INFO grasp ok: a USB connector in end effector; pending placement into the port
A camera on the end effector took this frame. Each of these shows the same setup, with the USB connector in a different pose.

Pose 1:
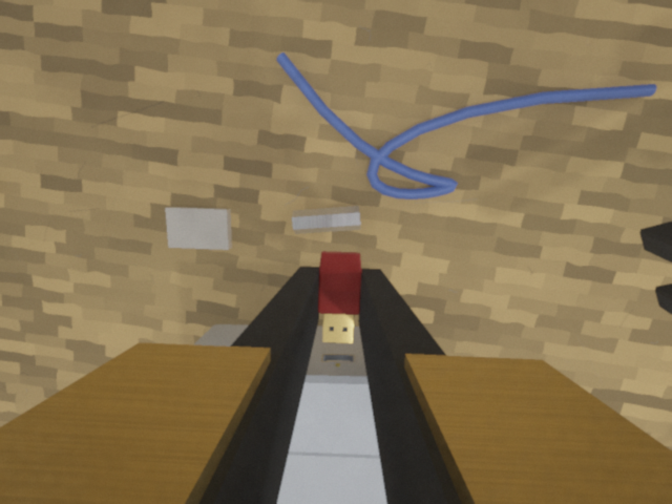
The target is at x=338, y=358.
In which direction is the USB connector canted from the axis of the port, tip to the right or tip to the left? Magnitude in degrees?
2.5° left

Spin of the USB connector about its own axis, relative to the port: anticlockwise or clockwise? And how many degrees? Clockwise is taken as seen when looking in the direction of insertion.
1.8° anticlockwise

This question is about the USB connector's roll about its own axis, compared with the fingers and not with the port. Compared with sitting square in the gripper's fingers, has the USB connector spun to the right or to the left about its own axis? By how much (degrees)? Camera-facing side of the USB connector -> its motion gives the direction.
0.0°

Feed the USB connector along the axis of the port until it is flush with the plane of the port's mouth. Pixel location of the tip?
x=338, y=362

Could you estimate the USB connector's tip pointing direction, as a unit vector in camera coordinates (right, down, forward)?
[-0.03, 0.99, 0.10]

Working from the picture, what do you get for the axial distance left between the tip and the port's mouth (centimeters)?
0.94

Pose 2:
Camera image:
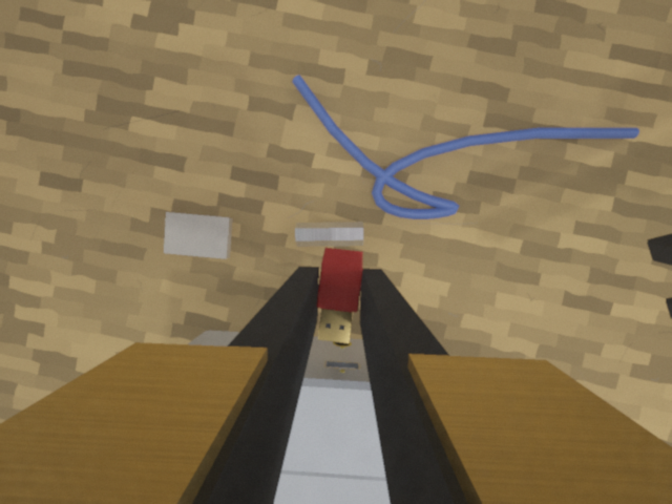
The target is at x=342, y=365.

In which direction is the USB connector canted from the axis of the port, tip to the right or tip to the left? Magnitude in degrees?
3.5° left

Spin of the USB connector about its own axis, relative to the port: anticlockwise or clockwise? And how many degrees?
0.0°

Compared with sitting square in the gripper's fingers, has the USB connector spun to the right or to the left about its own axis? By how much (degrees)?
0.5° right

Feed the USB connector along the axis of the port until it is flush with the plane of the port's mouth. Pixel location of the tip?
x=332, y=363

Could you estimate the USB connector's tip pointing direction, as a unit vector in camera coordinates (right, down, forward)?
[-0.12, 0.99, -0.10]

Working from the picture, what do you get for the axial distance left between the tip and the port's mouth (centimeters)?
0.91

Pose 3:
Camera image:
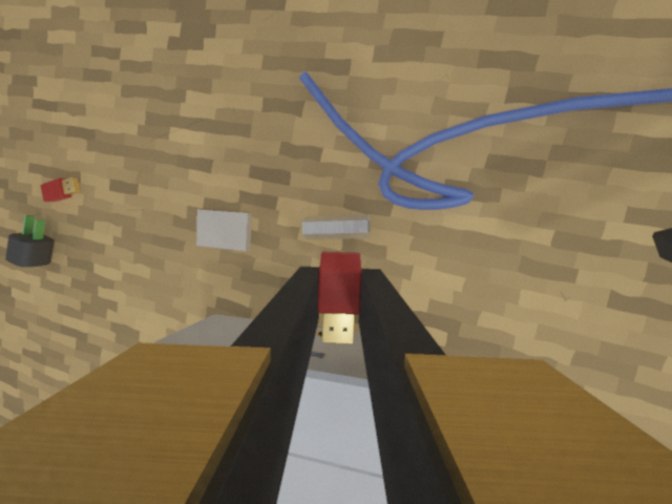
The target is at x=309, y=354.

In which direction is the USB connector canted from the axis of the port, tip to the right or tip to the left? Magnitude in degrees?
0.0°

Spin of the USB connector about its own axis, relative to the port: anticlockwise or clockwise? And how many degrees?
13.4° anticlockwise

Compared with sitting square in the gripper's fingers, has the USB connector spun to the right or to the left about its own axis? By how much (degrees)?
0.0°

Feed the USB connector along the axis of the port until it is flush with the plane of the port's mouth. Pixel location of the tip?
x=337, y=356

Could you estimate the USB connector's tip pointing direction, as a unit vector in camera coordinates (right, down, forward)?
[-0.03, 0.99, 0.10]

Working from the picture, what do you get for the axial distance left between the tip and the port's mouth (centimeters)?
0.65

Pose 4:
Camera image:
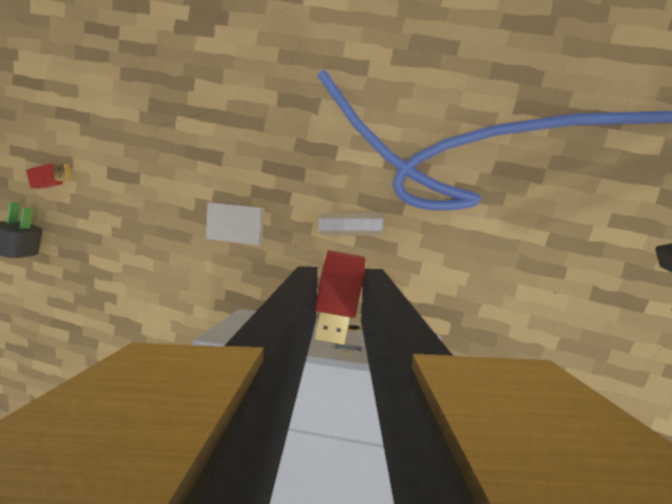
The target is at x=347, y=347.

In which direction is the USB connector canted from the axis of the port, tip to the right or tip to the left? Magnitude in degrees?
7.3° left

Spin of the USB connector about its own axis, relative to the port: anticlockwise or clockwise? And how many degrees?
8.0° anticlockwise

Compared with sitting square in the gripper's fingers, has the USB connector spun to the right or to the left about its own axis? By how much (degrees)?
0.1° left

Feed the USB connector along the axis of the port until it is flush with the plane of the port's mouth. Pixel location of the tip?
x=328, y=358

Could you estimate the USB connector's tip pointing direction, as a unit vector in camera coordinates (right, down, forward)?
[-0.18, 0.97, 0.16]

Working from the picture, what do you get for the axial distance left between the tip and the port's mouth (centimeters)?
0.81
